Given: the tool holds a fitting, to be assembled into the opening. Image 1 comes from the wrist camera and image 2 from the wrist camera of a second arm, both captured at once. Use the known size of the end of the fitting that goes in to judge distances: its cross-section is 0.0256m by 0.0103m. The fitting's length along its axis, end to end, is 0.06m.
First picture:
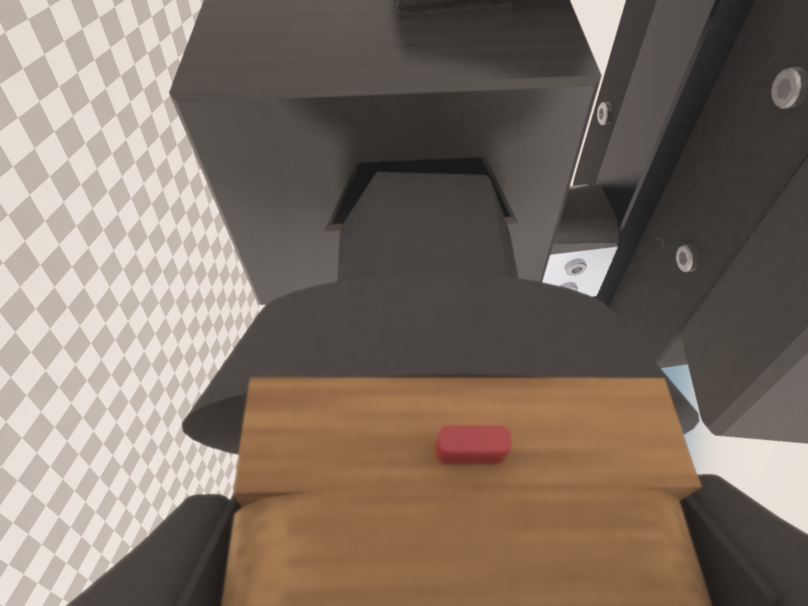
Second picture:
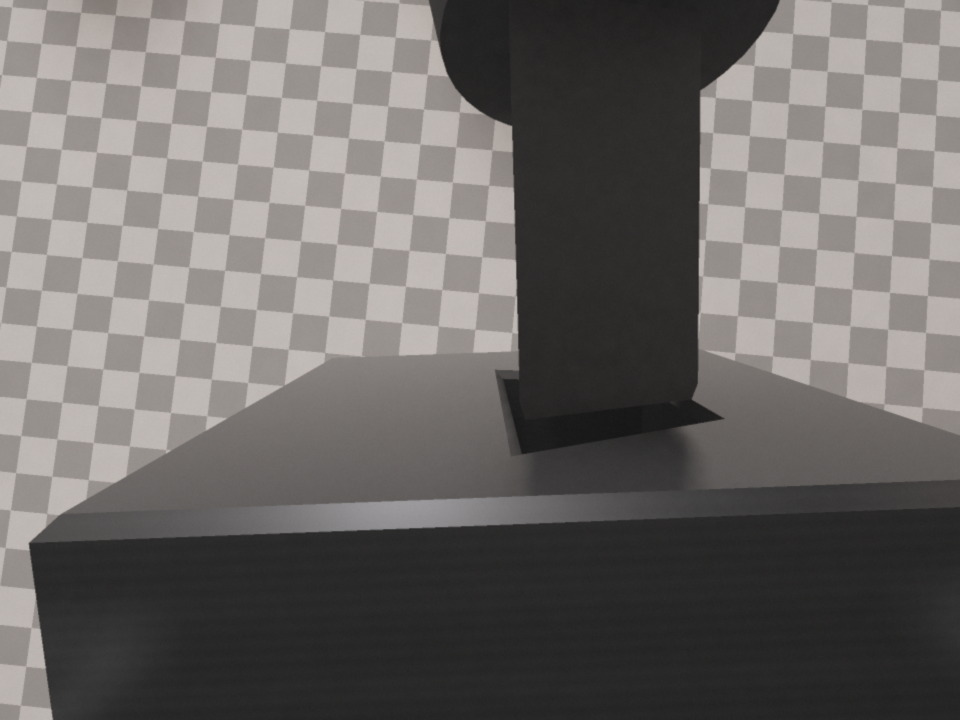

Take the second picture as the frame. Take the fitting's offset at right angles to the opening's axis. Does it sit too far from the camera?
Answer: No.
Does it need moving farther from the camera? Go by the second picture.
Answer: Yes.
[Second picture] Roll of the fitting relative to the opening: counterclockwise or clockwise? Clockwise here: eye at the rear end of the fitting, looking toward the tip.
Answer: Clockwise
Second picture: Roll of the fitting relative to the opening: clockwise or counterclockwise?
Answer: Clockwise
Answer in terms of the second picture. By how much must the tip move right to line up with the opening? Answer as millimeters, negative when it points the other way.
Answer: 0
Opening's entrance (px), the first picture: [421, 195]
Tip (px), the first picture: [428, 200]
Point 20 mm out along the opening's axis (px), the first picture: [428, 308]
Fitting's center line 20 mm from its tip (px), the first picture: [437, 315]
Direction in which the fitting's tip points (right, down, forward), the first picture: [-0.03, -0.81, 0.58]
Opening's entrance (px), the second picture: [590, 396]
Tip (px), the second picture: [596, 380]
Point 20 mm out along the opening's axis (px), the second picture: [586, 111]
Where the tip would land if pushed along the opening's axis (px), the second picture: [596, 398]
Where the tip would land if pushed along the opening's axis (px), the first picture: [428, 193]
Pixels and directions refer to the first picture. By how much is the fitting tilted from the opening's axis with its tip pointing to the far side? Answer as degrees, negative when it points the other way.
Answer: 0
